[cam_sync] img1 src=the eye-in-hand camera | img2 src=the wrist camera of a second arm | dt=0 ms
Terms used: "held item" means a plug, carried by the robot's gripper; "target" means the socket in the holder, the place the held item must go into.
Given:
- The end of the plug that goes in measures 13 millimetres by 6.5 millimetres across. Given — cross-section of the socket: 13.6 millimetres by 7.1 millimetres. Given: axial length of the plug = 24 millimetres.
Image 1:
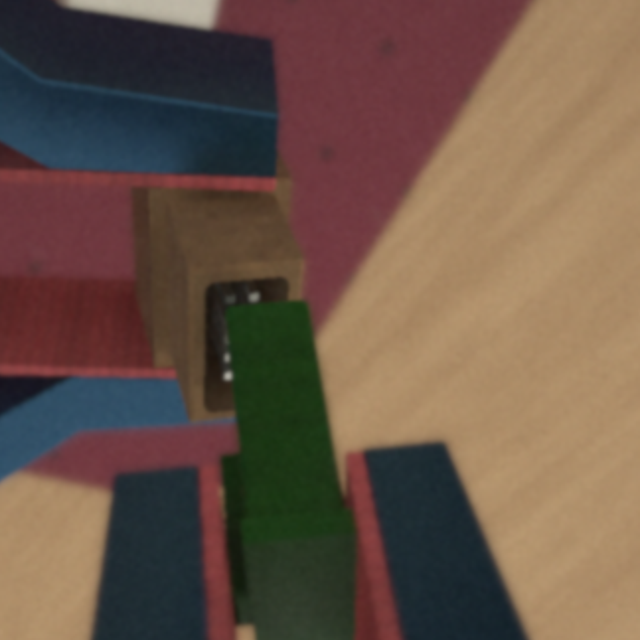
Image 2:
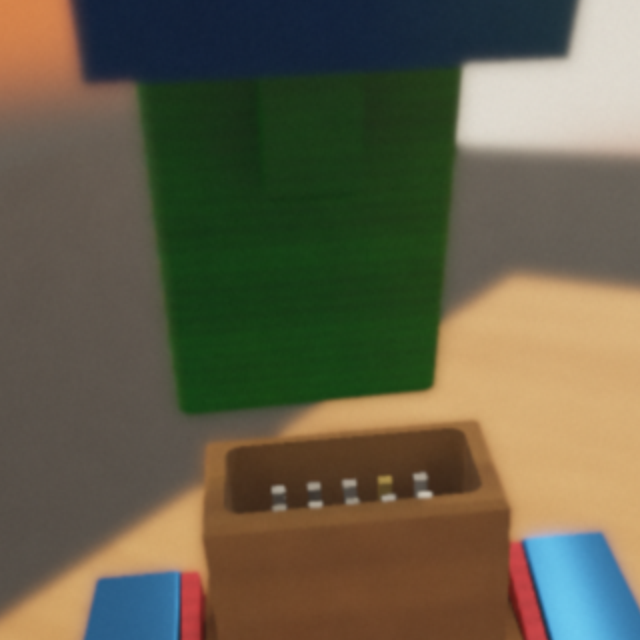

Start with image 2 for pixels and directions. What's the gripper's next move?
Swing the plug's tail end 3.8° left and 8.0° farther from the camera, pivoting on its tip. Twist it 6.6° clockwise, as seen from its tail end. Move the plug 0.22 cm right and 0.08 cm closer to the camera. Then guide it straight in.

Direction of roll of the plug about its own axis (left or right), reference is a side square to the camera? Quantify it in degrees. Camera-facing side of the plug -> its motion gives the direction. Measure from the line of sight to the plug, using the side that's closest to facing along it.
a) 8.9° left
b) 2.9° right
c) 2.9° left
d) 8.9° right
d
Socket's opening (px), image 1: [244, 348]
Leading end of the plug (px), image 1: [270, 365]
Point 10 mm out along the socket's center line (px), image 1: [271, 423]
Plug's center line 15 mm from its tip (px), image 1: [289, 504]
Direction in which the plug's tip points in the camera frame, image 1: [-0.09, -0.78, 0.62]
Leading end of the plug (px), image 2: [300, 371]
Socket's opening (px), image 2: [349, 468]
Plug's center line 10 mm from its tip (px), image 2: [296, 174]
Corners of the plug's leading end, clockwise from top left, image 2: [167, 348], [408, 327], [438, 395], [179, 421]
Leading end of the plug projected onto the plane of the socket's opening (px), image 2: [309, 464]
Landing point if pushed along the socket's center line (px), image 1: [255, 326]

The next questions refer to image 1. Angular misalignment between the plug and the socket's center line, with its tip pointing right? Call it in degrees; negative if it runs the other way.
8.8
